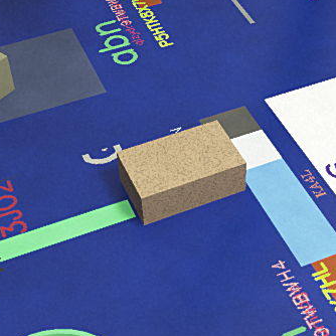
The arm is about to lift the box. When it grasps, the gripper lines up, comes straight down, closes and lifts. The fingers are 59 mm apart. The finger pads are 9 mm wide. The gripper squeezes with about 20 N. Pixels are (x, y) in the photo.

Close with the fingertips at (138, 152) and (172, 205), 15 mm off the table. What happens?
It's held firmly, and lifts cleanly.
